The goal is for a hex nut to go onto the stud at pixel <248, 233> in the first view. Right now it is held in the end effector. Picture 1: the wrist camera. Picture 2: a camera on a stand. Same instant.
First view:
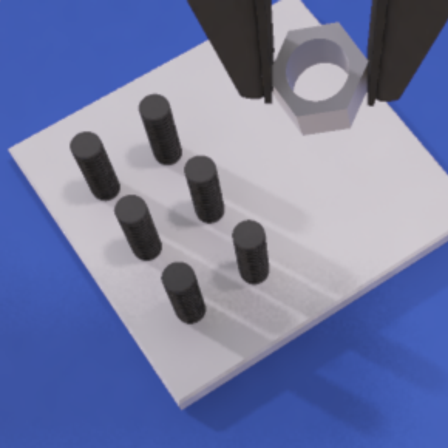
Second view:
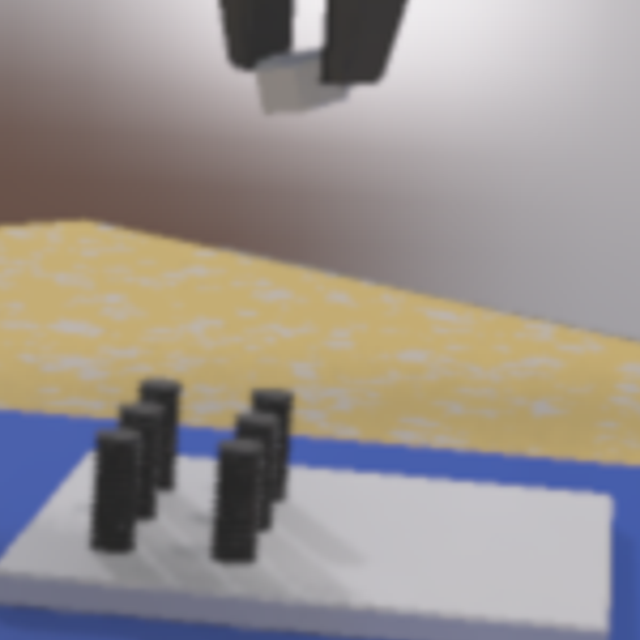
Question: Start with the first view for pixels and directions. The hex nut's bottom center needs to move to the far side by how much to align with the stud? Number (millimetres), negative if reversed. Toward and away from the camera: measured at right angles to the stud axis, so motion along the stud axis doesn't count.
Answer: 7
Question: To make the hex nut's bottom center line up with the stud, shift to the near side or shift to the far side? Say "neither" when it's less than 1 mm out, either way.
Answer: far side
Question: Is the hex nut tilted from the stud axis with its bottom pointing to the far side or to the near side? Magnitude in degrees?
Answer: 13° to the far side
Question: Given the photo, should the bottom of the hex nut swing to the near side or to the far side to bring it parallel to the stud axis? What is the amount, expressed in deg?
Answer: 13° to the near side
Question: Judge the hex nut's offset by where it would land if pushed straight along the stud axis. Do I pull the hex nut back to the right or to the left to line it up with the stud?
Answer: left
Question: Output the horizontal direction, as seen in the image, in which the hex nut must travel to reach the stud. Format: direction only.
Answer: left
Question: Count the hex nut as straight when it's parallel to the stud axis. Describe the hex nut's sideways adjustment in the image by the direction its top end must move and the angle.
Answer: Right, 9°
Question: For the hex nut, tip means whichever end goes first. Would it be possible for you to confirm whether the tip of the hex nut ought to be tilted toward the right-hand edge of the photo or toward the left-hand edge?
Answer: It ought to be tilted toward the left-hand edge.
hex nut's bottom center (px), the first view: (322, 92)
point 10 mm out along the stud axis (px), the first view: (243, 201)
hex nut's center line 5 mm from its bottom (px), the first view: (317, 70)
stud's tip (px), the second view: (240, 444)
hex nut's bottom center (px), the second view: (308, 102)
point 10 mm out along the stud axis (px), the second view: (246, 360)
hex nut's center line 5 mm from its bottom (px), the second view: (299, 58)
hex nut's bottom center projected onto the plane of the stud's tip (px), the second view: (283, 471)
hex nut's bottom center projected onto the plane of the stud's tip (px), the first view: (318, 267)
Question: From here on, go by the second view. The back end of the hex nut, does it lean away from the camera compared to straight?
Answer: No
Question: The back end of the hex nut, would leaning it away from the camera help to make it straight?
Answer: Yes
